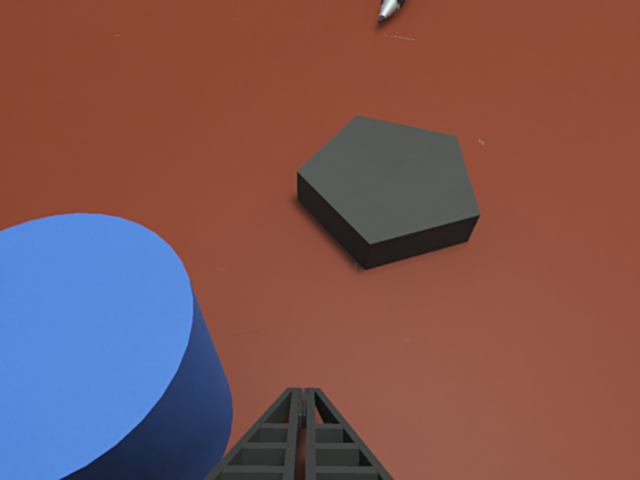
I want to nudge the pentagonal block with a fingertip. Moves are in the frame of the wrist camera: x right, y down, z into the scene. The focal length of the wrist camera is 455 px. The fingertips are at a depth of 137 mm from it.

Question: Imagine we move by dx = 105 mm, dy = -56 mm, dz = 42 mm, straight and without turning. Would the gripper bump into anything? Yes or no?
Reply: No

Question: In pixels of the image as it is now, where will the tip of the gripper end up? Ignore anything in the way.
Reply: (574, 214)

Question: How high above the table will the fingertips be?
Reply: 12 mm

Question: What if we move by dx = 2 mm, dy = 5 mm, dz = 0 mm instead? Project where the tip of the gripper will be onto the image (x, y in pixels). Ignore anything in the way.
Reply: (309, 410)

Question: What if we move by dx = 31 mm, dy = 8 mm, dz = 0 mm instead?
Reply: (406, 421)

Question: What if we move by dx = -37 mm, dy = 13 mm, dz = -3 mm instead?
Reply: (177, 440)

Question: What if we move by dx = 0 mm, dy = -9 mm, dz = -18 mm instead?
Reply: (301, 381)
